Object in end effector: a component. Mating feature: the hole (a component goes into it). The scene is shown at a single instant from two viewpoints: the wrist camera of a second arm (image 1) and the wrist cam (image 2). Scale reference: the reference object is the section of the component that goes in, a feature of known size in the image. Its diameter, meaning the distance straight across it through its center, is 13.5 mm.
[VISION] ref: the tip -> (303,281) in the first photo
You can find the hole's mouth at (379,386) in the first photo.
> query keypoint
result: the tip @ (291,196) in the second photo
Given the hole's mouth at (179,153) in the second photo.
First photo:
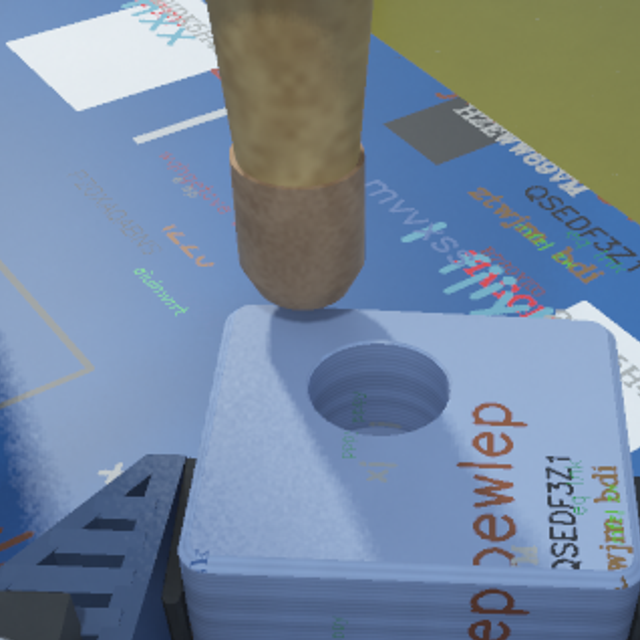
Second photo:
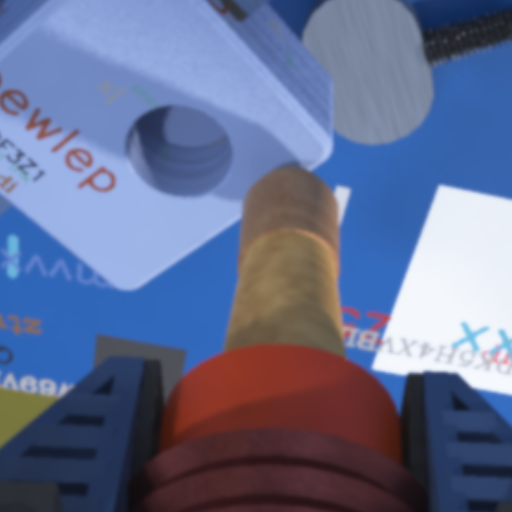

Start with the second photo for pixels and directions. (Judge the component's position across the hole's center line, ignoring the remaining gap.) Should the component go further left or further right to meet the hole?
left
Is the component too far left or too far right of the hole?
right
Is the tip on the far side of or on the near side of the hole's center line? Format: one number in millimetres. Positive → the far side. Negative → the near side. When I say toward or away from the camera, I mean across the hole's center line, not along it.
2.8
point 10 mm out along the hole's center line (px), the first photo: (380,306)
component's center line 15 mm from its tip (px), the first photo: (297,155)
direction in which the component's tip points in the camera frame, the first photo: [-0.06, 0.66, 0.75]
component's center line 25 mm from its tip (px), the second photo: (286,321)
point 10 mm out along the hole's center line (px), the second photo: (173,199)
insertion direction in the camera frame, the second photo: [0.02, -0.79, 0.61]
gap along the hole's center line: 2.8 mm
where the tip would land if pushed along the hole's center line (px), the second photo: (291,184)
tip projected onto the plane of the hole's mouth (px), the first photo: (304,302)
